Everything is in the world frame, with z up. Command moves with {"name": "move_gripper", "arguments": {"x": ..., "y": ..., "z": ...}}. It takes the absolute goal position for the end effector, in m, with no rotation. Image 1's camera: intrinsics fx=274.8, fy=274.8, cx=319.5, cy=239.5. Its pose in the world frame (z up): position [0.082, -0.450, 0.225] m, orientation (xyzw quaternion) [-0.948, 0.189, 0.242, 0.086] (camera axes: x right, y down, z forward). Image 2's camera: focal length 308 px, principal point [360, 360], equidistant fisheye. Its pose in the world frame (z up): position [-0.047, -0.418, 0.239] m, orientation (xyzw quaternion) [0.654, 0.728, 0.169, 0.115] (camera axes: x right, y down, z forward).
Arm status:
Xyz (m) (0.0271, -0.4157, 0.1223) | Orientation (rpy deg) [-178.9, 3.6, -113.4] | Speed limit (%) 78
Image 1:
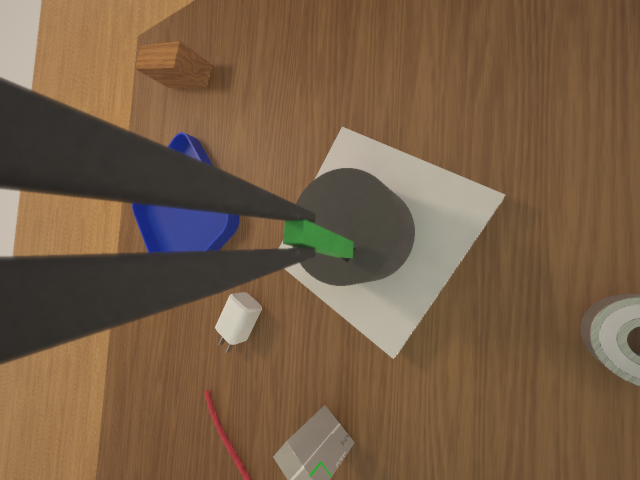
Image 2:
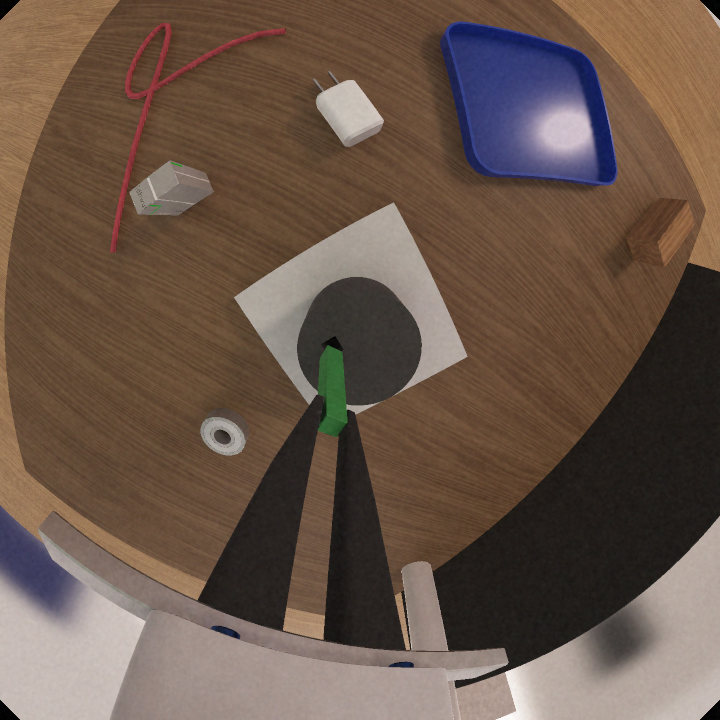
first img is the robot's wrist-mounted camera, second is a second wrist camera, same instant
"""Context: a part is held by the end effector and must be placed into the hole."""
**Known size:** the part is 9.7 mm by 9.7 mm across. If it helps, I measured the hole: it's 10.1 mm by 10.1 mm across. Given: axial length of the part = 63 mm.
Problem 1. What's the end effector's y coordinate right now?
-0.4157 m
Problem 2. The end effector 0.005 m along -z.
{"name": "move_gripper", "arguments": {"x": 0.0271, "y": -0.4157, "z": 0.1173}}
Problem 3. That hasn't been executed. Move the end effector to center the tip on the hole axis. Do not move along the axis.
{"name": "move_gripper", "arguments": {"x": 0.0243, "y": -0.4154, "z": 0.1223}}
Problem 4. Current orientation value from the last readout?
[-178.9, 3.6, -113.4]
